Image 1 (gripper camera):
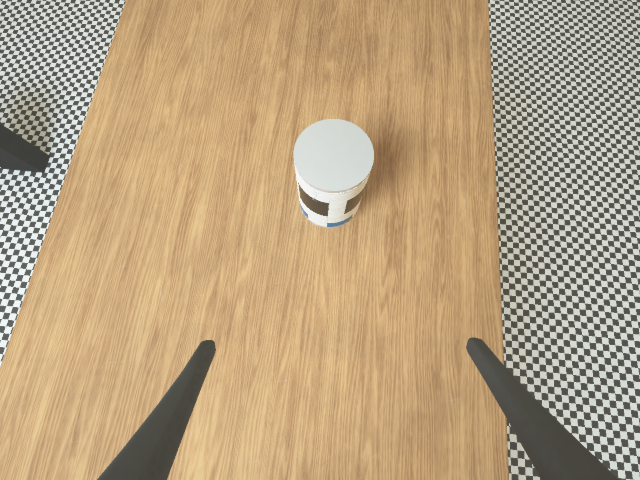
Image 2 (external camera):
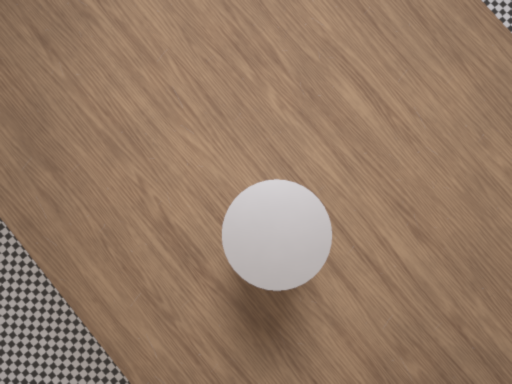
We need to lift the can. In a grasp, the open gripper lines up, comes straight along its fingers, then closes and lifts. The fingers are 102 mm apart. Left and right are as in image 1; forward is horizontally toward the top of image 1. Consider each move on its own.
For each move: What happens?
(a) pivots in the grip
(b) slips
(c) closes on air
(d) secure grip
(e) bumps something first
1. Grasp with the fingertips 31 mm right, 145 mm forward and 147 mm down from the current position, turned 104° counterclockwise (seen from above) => e
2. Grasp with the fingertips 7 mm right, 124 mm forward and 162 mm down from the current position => b
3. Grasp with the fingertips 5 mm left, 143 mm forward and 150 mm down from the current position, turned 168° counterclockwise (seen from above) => d
